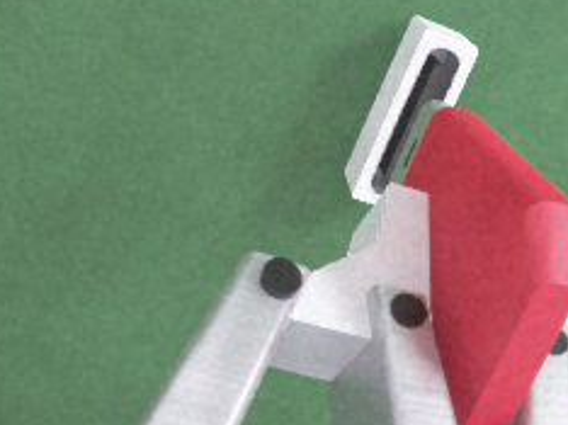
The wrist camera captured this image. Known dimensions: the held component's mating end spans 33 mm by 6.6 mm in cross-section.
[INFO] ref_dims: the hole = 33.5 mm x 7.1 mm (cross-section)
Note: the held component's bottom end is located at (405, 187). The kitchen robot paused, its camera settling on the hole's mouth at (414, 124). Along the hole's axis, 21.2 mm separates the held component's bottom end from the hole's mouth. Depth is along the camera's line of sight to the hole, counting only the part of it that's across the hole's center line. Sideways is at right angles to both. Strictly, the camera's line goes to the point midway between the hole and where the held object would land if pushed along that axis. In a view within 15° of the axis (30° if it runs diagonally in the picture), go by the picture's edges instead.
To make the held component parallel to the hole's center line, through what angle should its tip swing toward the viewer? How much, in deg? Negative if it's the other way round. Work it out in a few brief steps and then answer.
Tip at (405, 187)
30 mm back along its center line: (461, 277)
If it were straight, that would be at (457, 286)
The difference has a component of 5.6 px toward the viewer
At about 5.73 px/mm, that's 5.6 / 5.73 = 1.0 mm
Its back end leans asin(1.0 / 30) = 2° that way, so its tip points away from the viewer
So: 2
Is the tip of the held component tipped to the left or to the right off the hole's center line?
Left
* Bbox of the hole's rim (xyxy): [371, 48, 459, 196]
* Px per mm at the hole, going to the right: 4.9
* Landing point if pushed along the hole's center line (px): (381, 138)
